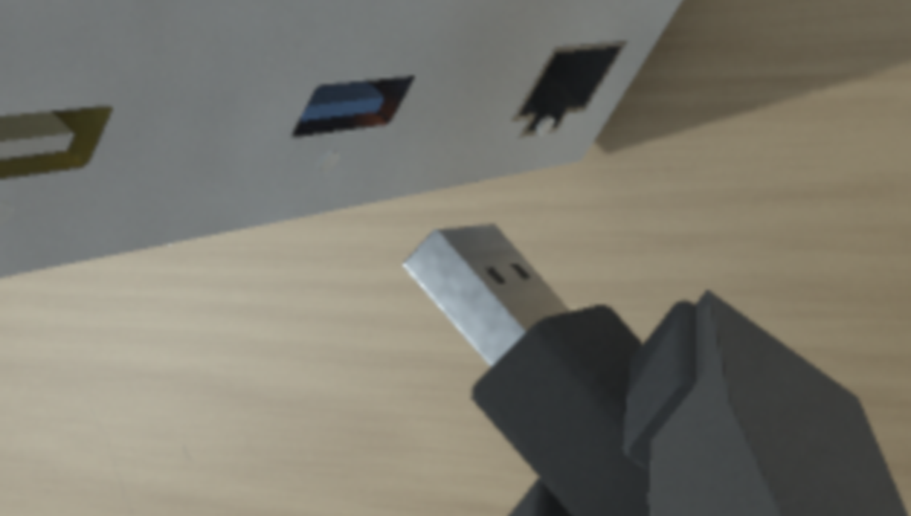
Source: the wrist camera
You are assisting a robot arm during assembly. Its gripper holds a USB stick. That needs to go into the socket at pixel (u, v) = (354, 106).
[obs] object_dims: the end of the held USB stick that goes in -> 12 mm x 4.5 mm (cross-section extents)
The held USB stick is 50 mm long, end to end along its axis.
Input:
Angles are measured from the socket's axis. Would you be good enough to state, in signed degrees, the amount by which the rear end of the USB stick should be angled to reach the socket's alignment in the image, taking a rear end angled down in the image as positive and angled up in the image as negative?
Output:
-6°
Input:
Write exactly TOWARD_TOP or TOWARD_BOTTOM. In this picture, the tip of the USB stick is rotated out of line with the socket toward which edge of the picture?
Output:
TOWARD_TOP
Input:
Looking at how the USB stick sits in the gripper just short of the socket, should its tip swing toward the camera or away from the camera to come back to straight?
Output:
Its tip should swing 6° away from the camera.
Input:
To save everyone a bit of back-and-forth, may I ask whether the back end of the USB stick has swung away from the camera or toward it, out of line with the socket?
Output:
Away
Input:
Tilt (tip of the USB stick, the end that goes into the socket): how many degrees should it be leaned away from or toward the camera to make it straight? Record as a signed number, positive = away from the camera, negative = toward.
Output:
6°
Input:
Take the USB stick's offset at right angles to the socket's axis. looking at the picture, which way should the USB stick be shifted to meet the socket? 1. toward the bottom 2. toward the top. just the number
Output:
2
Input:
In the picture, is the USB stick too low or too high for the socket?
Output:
It's too low in the picture.
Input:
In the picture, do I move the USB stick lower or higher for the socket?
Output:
Move it higher in the picture.
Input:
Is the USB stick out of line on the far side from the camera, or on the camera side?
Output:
On the far side from the camera, 15 mm.
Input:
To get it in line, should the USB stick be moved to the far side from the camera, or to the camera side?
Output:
To the camera side, 15 mm.
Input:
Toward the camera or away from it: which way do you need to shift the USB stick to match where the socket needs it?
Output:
Toward
